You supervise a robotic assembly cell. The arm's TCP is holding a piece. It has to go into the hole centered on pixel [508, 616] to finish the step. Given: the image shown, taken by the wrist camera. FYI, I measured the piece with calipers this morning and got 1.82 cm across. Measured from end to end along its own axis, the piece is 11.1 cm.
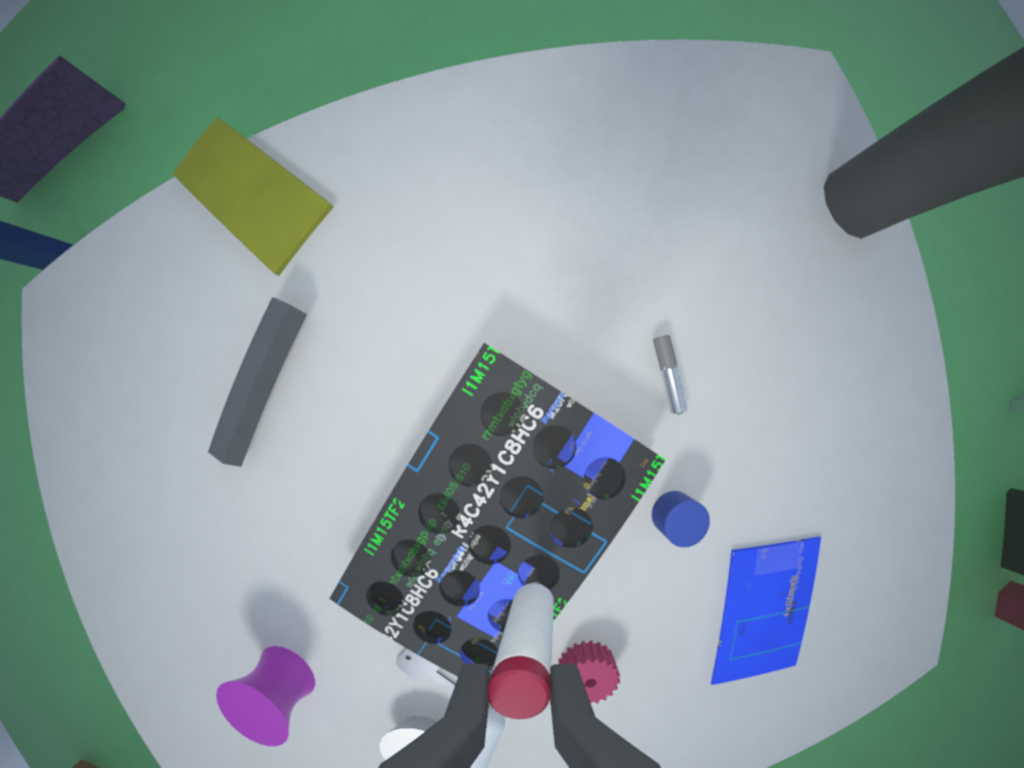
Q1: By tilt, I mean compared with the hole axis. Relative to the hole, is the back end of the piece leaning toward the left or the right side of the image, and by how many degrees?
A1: Toward the left side, 4.6 degrees
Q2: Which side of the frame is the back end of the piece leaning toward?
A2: Left
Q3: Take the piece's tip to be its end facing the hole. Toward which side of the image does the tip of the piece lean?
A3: Right
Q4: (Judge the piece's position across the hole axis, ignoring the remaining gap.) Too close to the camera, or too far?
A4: Too close.
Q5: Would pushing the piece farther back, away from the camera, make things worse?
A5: No
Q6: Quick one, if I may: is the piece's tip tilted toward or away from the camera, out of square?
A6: Away
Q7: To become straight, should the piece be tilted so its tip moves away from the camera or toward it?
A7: It should be tilted so its tip moves toward the camera.
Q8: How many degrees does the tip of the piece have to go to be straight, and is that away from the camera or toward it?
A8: 6.1°, toward the camera
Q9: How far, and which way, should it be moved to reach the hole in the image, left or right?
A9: 15.0 mm left
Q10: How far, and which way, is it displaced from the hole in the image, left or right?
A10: 15.0 mm right
